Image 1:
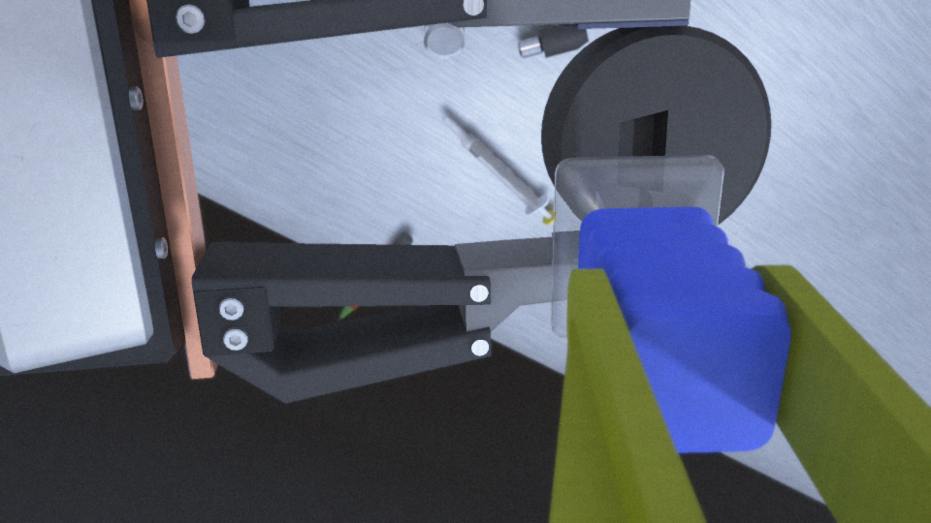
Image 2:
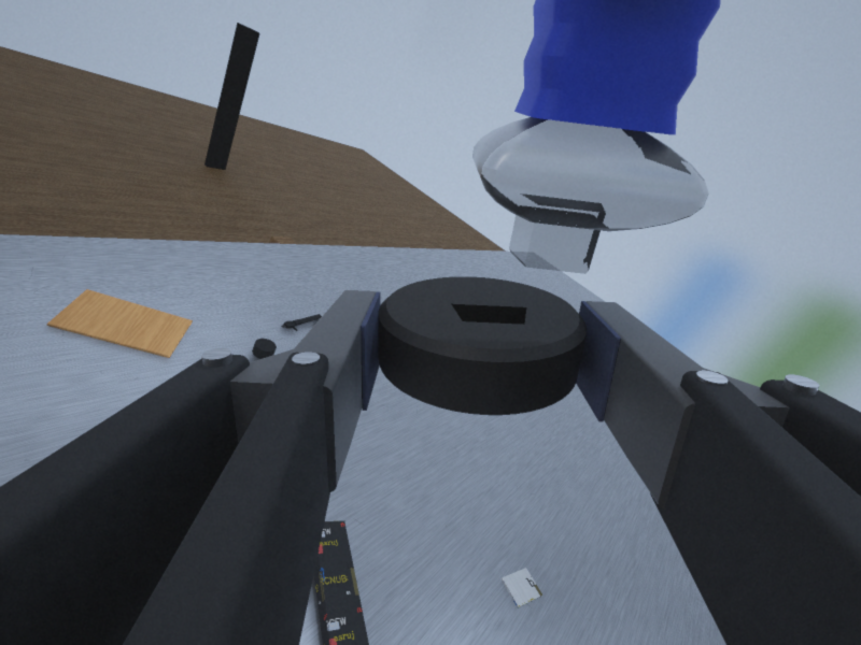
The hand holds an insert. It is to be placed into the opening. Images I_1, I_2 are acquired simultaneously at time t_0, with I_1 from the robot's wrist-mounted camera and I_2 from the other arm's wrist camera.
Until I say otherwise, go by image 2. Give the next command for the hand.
Swing the insert's rear end 4.9° to the left and 3.7° away from the viewer, pivoting on its tip. Move the insert 12.5 mm to the left and 8.5 mm away from the viewer. Then guide it straight in.
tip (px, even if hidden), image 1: (615, 216)
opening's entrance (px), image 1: (642, 153)
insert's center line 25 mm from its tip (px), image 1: (638, 261)
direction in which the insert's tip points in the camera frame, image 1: [-0.01, -0.41, 0.91]
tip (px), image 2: (551, 262)
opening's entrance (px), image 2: (491, 313)
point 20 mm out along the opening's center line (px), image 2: (499, 237)
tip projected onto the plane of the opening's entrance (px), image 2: (540, 333)
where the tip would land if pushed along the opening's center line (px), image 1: (597, 196)
